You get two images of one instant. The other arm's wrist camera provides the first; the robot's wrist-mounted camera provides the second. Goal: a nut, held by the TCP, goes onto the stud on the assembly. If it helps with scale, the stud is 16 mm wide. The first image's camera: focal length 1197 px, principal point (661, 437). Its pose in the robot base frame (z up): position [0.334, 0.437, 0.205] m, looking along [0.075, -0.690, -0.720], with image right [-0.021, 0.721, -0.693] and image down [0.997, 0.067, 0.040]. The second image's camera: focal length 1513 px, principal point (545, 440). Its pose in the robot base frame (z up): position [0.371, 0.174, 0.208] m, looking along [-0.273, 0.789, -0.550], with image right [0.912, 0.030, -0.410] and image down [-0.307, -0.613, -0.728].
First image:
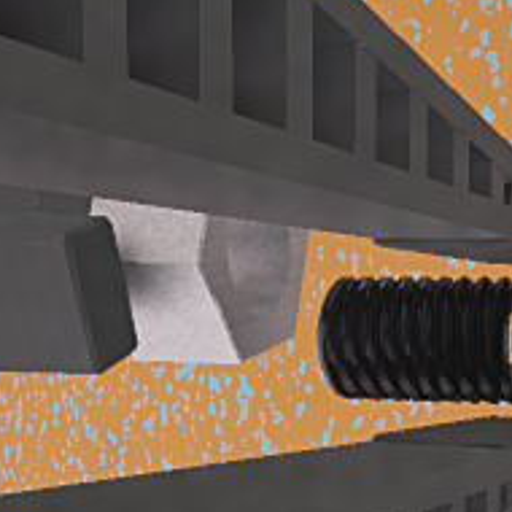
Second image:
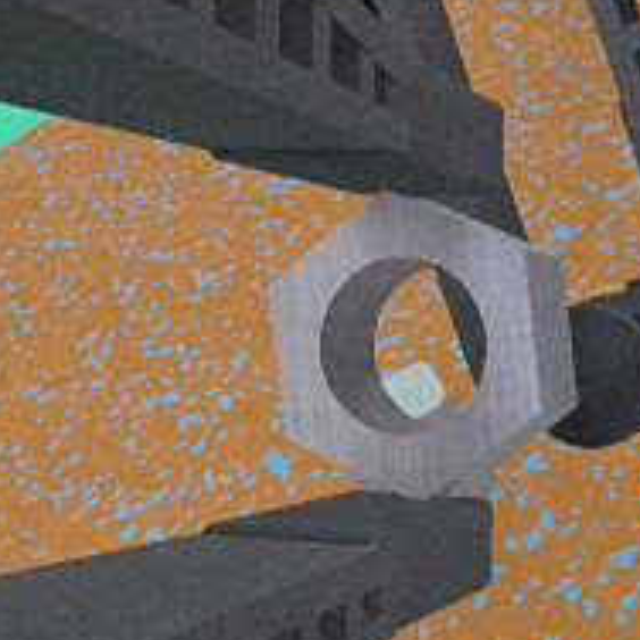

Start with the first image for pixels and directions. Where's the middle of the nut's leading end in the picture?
(260, 245)
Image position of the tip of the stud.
(345, 338)
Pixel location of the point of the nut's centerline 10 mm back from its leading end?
(181, 244)
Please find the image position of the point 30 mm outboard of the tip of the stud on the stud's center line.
(133, 333)
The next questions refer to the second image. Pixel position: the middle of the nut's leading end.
(450, 346)
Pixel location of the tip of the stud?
(587, 377)
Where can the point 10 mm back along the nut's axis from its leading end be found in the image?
(415, 346)
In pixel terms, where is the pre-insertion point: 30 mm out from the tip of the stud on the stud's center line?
(512, 411)
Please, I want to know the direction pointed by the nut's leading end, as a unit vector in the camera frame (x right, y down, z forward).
[0.27, -0.06, 0.96]
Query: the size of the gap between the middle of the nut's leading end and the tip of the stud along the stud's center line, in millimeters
7.1 mm
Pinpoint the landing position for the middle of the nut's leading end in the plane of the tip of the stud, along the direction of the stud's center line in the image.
(470, 341)
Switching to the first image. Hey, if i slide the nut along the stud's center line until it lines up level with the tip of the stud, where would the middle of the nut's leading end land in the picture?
(314, 245)
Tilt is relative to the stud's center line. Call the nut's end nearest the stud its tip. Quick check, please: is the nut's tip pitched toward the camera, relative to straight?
No
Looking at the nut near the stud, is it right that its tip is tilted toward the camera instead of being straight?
No
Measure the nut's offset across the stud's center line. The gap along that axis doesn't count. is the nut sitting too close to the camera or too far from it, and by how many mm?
too close to the camera, 7.3 mm
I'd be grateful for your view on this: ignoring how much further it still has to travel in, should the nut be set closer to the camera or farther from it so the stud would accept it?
farther
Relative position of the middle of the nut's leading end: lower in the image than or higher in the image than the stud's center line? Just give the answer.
higher
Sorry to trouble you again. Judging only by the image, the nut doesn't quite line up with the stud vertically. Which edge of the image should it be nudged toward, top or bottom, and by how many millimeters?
Bottom, 11.1 mm
